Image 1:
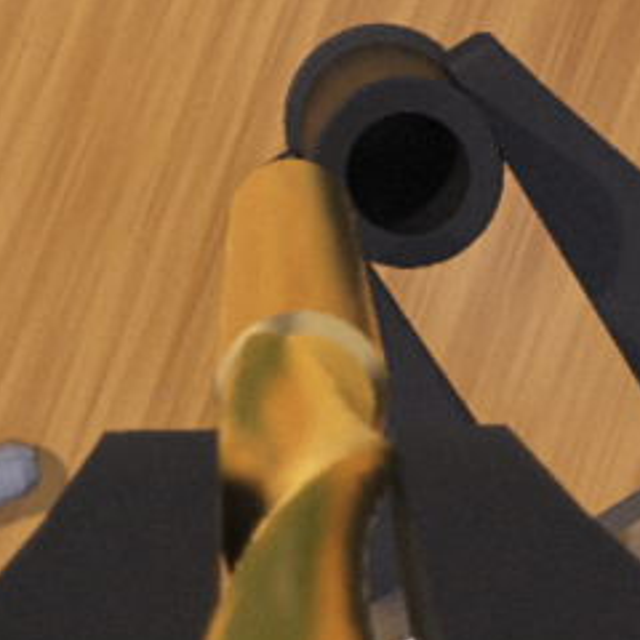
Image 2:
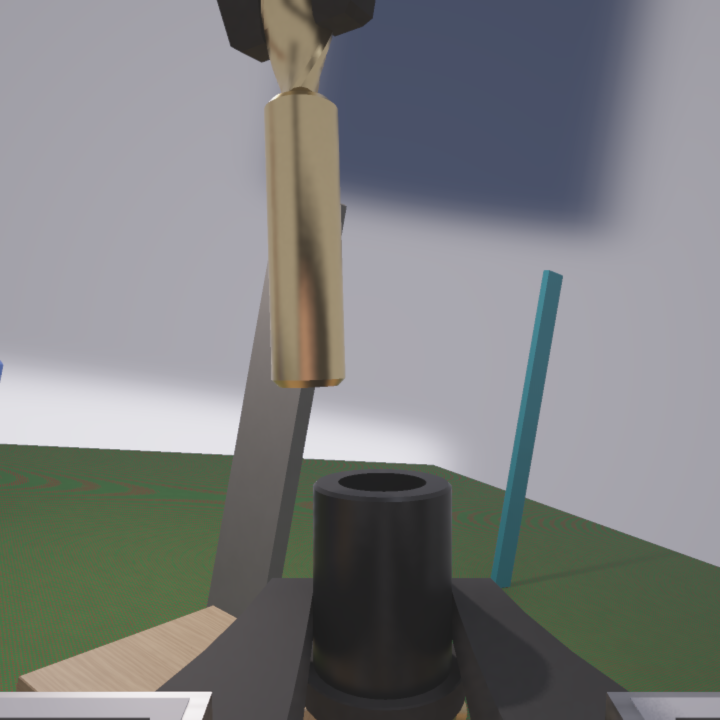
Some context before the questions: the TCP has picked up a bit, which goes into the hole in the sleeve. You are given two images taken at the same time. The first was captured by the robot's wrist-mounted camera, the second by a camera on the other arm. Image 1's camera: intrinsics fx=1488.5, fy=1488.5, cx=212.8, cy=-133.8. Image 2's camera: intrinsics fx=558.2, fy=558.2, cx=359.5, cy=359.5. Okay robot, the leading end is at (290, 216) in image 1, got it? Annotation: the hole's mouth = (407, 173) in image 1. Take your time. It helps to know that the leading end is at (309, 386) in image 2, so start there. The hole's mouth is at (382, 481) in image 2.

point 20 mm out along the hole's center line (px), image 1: (441, 238)
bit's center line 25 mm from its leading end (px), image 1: (298, 333)
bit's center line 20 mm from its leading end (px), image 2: (304, 227)
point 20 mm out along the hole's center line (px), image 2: (382, 311)
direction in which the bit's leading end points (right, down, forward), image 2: [0.03, 1.00, 0.01]
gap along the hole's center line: 11.0 mm
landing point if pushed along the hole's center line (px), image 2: (309, 473)
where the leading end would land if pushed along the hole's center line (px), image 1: (285, 183)
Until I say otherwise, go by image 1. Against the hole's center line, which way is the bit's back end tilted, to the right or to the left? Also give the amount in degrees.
1° left
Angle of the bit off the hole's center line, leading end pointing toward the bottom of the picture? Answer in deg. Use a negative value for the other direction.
-1
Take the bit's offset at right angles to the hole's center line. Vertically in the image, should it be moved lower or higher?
Higher
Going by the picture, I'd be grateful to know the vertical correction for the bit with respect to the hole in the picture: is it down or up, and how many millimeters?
Up, 0.8 mm
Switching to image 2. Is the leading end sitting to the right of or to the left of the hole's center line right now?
left
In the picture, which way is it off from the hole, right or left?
left
